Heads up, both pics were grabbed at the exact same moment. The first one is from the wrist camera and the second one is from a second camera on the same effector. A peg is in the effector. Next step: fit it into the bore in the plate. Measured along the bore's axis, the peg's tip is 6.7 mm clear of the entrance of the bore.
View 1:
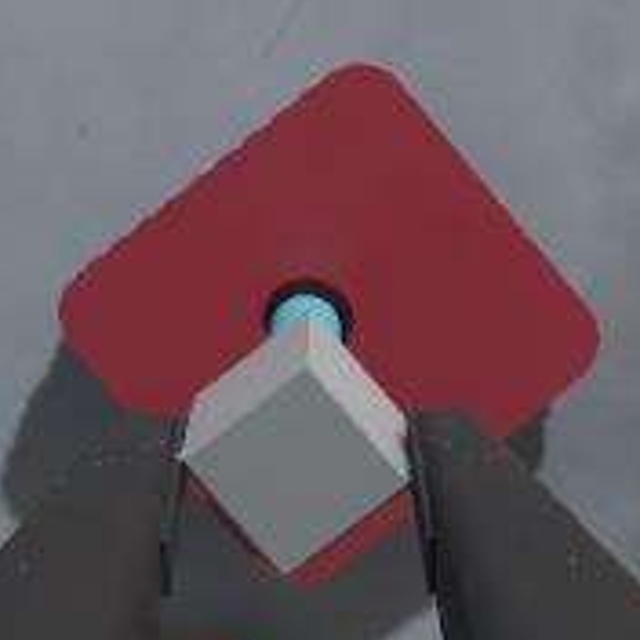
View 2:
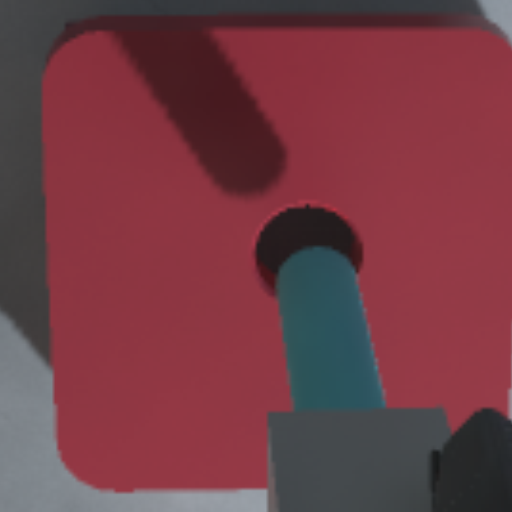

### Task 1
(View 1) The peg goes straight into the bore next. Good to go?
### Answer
Yes. It's lined up and straight, so guide it straight in.
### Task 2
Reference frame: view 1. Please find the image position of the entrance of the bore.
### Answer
[306, 325]
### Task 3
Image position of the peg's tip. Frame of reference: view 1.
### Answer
[305, 329]
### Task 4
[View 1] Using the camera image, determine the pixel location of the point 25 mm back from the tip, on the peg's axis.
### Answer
[302, 371]
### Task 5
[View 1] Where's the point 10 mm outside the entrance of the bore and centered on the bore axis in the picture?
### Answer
[305, 340]
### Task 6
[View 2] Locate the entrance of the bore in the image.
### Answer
[306, 255]
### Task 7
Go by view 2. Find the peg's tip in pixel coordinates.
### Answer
[316, 284]
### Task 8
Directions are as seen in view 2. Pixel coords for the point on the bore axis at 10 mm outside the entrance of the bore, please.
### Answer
[313, 293]
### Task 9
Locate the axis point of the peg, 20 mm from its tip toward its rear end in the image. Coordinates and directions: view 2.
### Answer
[332, 370]
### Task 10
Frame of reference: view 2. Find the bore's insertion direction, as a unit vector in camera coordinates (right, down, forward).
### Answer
[-0.12, -0.30, 0.94]
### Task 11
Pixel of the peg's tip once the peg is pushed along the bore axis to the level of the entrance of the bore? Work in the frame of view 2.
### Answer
[312, 258]
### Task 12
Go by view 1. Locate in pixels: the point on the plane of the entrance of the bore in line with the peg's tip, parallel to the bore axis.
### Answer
[306, 319]
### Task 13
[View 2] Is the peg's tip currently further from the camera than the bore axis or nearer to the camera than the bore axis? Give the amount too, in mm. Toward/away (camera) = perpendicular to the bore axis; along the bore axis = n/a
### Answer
0.6 mm further
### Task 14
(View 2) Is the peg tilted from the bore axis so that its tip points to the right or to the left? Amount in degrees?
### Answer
0°
